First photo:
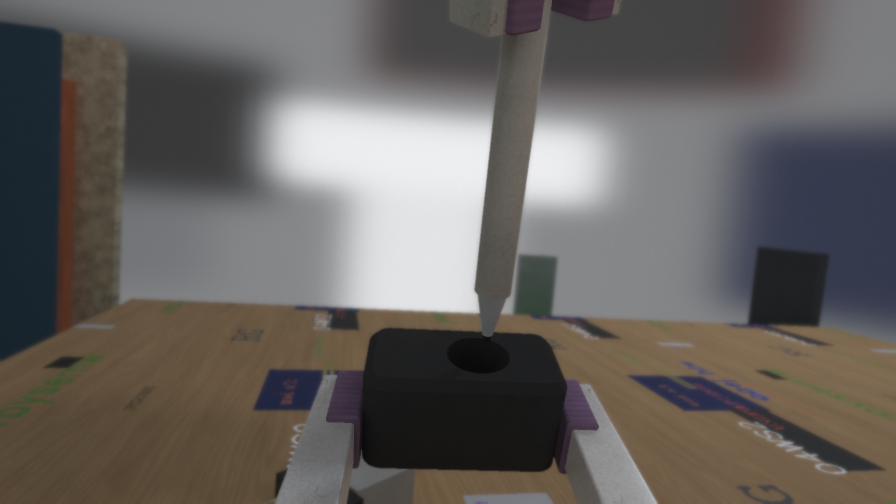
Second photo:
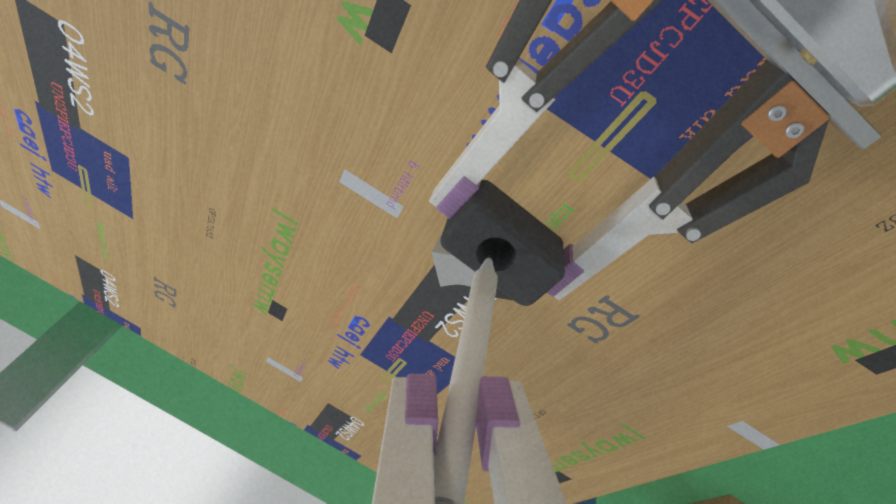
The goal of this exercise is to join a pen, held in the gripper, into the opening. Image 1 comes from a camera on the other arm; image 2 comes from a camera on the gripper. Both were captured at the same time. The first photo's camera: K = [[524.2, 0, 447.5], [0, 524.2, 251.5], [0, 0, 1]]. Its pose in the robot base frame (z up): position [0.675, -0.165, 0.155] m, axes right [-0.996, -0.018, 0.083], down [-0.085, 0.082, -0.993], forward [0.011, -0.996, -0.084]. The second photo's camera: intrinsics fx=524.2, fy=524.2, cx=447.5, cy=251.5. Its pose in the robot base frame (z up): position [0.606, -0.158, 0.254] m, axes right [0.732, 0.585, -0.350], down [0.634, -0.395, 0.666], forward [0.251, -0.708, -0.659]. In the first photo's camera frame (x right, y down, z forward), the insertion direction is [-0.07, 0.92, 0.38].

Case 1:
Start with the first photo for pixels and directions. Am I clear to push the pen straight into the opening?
Yes. It's lined up and straight, so guide it straight in.
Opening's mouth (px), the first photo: (478,354)
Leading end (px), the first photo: (485,347)
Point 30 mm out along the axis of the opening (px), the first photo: (491,233)
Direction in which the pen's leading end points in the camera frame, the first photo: [-0.08, 0.92, 0.38]
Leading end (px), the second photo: (489,255)
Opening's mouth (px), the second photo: (495,254)
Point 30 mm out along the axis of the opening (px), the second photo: (488,303)
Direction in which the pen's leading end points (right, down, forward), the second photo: [0.16, -0.51, 0.84]
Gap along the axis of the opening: 1 mm
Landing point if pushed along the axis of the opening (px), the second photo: (489,254)
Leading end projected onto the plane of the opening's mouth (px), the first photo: (485,351)
